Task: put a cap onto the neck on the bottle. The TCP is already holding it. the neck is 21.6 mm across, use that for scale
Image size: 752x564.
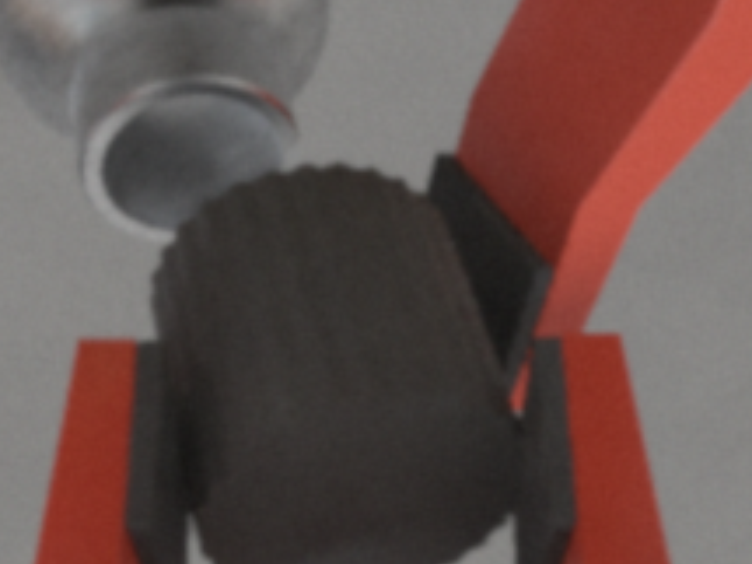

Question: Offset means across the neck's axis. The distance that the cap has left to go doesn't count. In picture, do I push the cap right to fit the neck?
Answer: No

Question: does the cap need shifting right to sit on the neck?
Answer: no

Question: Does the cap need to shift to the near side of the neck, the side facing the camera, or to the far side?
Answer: near

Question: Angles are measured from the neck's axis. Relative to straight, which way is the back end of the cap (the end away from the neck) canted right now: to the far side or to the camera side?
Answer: Camera side
